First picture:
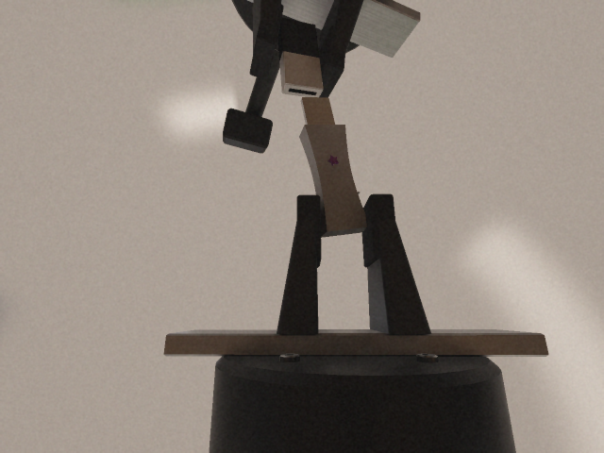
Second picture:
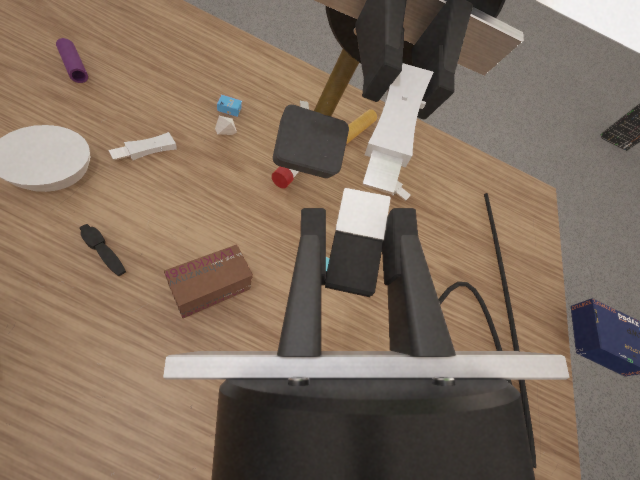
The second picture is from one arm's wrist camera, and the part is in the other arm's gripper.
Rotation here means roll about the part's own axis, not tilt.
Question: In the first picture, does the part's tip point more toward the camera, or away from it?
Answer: Away

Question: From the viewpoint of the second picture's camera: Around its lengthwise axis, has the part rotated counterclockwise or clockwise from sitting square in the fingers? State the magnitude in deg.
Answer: Counterclockwise, 17°
